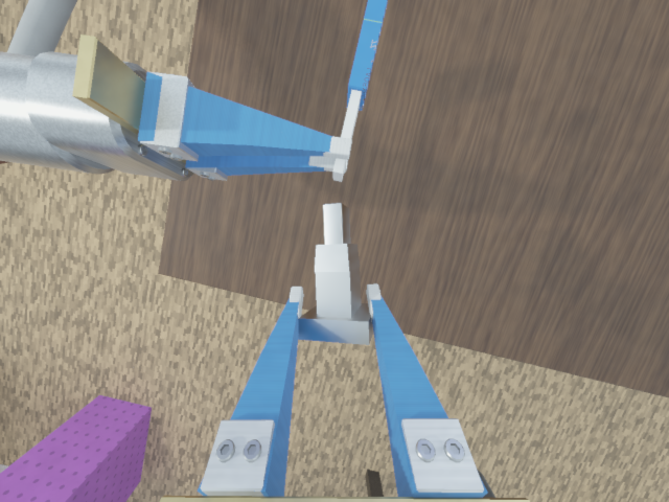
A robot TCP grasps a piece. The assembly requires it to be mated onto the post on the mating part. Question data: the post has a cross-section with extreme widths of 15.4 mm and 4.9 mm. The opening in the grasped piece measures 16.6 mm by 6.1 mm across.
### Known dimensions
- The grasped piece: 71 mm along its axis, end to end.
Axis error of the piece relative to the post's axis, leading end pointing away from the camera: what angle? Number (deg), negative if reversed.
0.4

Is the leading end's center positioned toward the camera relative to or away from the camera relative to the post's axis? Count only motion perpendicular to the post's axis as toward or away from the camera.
Away

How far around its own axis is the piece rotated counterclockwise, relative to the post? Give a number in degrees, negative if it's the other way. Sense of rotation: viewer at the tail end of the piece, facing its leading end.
14.9

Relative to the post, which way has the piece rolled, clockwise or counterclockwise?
Counterclockwise

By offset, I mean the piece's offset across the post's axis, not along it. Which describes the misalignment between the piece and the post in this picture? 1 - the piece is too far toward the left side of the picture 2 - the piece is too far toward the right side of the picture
2

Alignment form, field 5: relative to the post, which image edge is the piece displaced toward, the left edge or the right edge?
Right edge

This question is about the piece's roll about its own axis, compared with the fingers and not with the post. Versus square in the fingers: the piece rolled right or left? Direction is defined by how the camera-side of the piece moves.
Left

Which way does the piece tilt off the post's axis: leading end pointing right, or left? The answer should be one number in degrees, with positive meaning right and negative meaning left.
-15.4

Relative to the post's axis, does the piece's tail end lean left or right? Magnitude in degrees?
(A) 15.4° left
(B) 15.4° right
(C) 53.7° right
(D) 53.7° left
B

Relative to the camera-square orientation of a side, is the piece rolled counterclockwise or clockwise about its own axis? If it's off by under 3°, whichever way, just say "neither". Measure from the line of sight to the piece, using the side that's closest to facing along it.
Counterclockwise

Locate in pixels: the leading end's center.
(336, 206)

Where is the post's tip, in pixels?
(337, 176)

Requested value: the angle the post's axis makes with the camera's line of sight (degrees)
74.2°

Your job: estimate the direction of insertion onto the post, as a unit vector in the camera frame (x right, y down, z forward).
[0.23, -0.97, -0.01]

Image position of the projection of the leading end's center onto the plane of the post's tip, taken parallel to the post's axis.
(342, 184)
